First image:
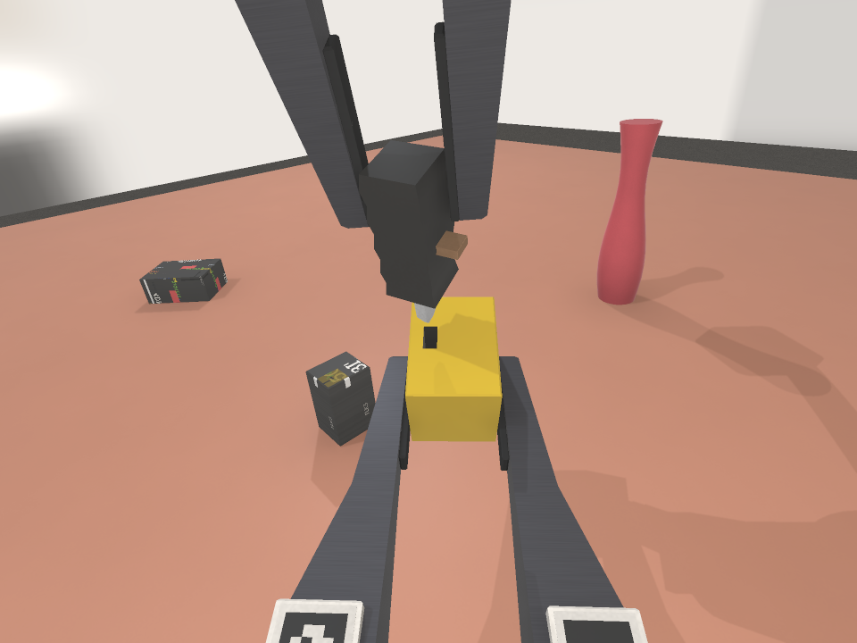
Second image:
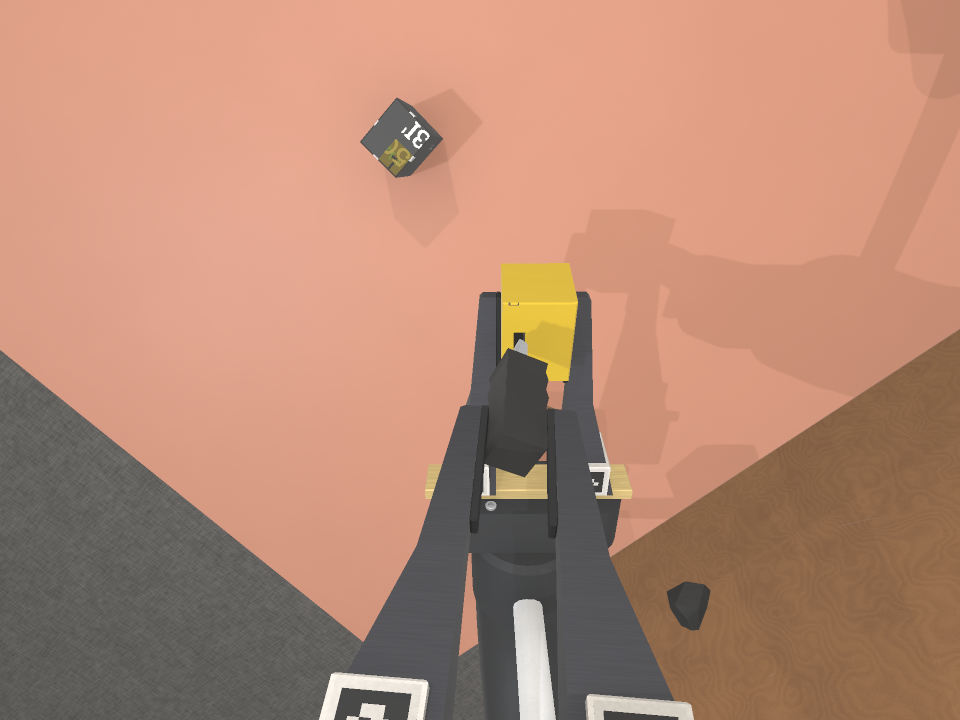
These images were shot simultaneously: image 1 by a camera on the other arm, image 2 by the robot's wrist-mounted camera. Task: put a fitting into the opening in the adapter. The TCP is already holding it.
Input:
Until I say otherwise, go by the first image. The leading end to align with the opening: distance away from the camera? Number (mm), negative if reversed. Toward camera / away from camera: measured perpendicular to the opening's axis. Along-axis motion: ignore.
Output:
-3.1

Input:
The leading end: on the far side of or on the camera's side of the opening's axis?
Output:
Far side

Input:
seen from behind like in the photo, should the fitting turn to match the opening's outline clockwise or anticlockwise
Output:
anticlockwise

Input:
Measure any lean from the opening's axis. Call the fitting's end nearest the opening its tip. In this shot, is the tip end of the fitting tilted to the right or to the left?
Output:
It's tilted to the right.

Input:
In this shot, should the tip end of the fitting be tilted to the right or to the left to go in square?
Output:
It should be tilted to the left.

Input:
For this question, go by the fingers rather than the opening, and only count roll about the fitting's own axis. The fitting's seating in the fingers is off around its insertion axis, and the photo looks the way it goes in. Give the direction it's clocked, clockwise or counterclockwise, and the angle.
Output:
clockwise, 24°

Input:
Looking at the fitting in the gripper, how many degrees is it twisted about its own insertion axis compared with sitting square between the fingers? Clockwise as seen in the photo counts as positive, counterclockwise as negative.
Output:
24°

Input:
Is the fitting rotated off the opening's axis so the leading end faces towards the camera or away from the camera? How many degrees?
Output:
0°
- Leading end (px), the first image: (429, 318)
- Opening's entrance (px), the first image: (430, 337)
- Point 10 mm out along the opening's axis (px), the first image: (428, 314)
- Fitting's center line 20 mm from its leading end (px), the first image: (420, 267)
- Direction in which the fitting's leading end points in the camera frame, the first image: [0.11, 0.64, 0.76]
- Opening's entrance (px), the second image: (519, 341)
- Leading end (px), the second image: (519, 342)
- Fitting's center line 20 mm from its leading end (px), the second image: (517, 382)
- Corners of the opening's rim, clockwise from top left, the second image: (513, 332), (525, 332), (524, 350), (513, 350)
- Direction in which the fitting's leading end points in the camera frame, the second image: [0.08, -0.65, 0.76]
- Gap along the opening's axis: 4.7 mm
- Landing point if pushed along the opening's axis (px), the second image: (518, 334)
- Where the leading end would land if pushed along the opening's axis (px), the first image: (429, 328)

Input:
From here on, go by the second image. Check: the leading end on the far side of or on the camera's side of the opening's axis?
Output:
Camera's side

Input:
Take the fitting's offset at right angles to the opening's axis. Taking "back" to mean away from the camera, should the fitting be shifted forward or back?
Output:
back
